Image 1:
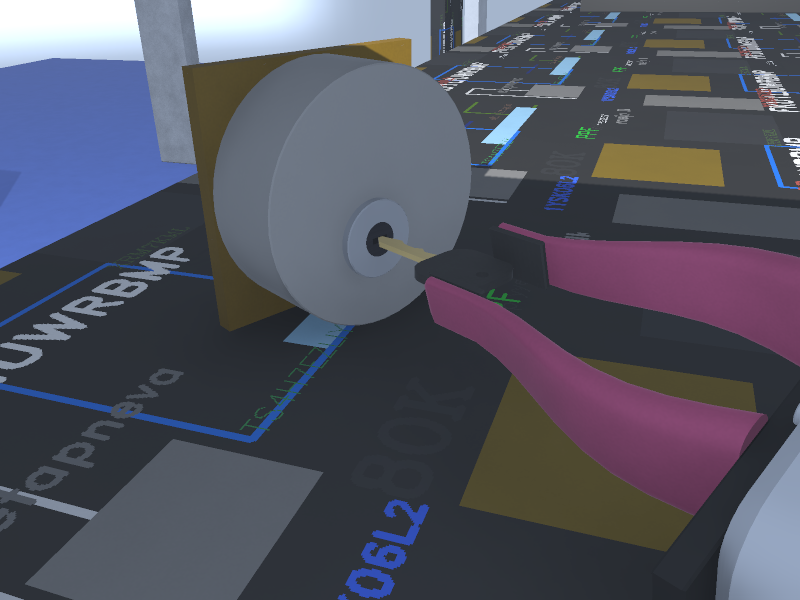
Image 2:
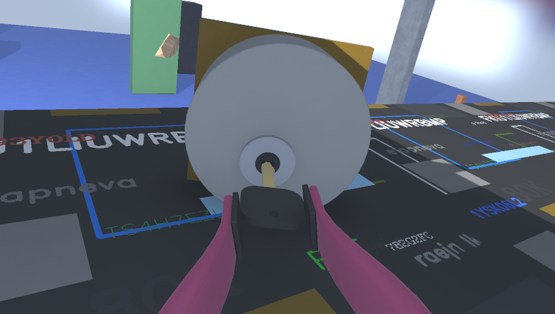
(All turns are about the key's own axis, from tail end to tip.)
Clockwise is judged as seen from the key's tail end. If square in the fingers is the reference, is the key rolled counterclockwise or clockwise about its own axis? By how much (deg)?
14.7° clockwise

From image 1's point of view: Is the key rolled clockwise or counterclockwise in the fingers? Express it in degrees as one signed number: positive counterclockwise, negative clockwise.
-14.7

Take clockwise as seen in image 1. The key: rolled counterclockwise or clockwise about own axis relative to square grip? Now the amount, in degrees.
14.7° clockwise
